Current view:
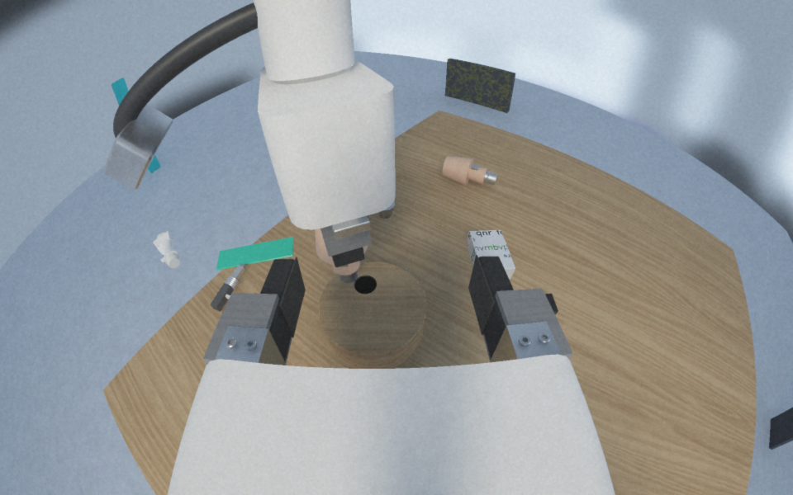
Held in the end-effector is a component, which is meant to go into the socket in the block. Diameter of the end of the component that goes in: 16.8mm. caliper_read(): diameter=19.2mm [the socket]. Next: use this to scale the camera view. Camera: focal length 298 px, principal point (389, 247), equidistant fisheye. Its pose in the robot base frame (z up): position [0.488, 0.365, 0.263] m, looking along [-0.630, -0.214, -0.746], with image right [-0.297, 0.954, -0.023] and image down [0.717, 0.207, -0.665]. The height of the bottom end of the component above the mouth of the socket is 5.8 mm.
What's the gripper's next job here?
Shift the component 13.6 mm right and 8.4 mm towards the camera. Then guide it straight in.

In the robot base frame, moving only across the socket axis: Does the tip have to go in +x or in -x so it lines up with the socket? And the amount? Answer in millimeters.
+x, 0.5 mm

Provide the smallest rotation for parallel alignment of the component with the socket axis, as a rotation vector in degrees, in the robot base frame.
[0, 1, 0]

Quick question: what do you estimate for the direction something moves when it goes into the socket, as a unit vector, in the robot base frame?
[0.00, 0.00, -1.00]

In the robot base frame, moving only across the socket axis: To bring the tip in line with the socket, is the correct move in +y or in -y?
+y

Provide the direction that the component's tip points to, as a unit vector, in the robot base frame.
[0.01, 0.01, -1.00]

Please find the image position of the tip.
(348, 276)

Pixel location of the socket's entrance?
(365, 284)

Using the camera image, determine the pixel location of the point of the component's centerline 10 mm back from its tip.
(347, 269)

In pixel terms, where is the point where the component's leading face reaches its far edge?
(347, 269)

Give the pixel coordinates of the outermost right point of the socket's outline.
(375, 282)

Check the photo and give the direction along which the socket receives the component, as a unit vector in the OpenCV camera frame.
[0.02, 0.67, 0.75]

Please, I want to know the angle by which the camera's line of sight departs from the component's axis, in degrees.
38 degrees

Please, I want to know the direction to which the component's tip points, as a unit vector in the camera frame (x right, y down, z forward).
[0.03, 0.67, 0.74]

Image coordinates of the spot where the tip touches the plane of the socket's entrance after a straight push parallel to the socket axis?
(349, 279)

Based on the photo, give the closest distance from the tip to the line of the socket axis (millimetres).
15.9 mm
